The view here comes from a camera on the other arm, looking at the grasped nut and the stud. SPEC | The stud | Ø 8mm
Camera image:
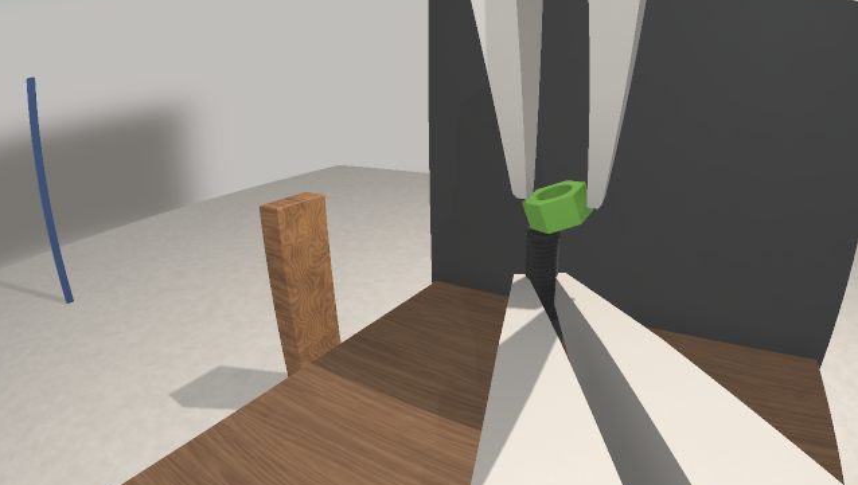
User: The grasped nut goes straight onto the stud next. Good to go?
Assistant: No. Tilt the grasped nut's rear end 19° right and 5° toward the camera, pivoting on its leading end. Move the grasped nut 4.3 mm left and 0.7 mm away from the camera. Then guide it straight on.
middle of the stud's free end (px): [543, 229]
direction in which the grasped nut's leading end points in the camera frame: [0.34, 0.88, 0.32]
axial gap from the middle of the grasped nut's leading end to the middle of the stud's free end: 2.8 mm
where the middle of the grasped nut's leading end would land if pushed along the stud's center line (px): [561, 231]
